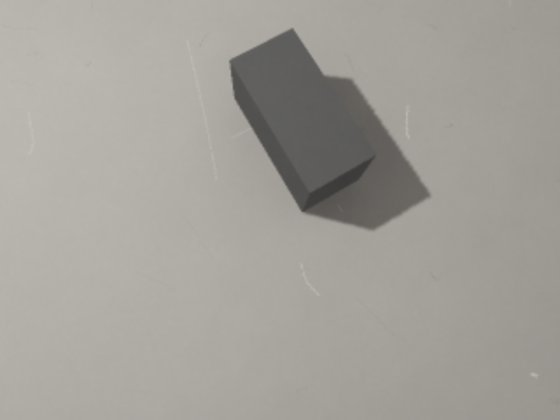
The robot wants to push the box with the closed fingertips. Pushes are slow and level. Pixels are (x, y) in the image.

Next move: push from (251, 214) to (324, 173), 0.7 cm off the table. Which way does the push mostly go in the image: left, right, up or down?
right

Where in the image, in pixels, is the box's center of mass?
(297, 123)

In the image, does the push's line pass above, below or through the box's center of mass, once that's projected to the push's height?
Below it

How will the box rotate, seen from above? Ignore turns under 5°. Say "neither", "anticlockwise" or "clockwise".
anticlockwise
